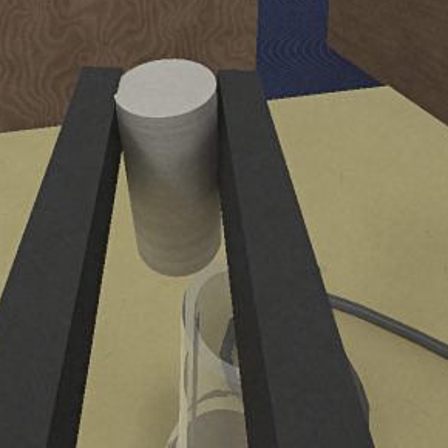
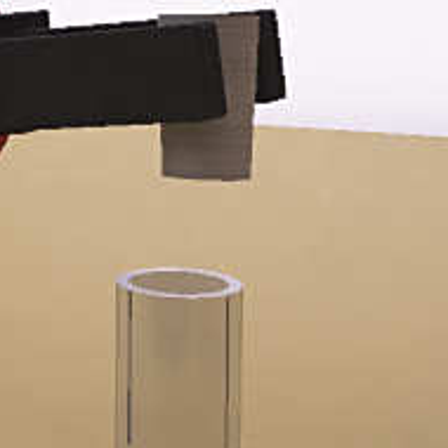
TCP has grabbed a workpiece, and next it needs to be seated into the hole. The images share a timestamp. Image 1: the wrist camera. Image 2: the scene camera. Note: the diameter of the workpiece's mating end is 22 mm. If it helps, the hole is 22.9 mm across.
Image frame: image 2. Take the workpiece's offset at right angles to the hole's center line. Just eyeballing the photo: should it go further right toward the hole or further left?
It should go further left.

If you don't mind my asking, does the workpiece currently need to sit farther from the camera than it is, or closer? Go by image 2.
closer

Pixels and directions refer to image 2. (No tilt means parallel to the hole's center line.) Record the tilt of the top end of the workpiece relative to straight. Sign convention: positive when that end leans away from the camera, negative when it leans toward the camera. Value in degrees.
7°

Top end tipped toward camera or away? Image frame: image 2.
away

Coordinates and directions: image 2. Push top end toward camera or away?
toward
